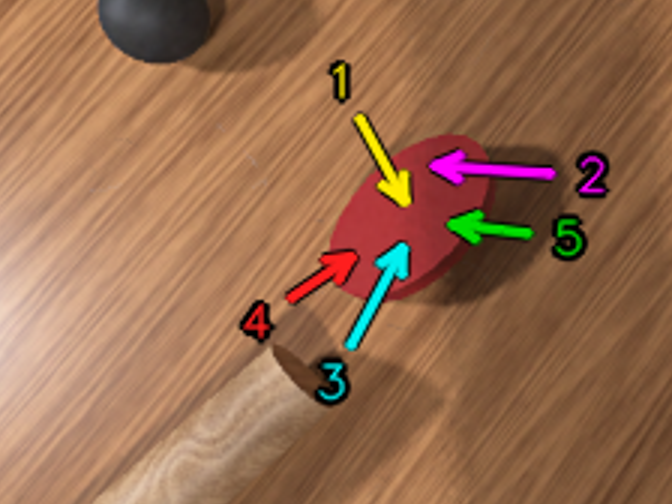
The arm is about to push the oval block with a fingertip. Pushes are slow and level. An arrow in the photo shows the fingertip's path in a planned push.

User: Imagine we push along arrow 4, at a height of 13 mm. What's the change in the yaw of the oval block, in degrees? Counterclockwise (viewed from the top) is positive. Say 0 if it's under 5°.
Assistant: 0
